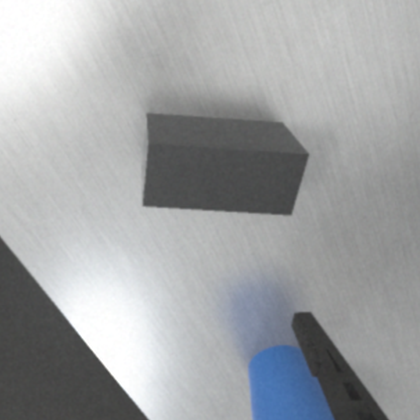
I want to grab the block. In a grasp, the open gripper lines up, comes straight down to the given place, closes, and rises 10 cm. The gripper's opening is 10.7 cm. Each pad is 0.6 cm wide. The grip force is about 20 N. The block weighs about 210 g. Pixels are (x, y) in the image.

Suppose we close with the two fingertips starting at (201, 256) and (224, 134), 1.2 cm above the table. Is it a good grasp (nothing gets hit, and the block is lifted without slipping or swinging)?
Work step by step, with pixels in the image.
Way in: a finger hits the block at (232, 160).
Answer: No.
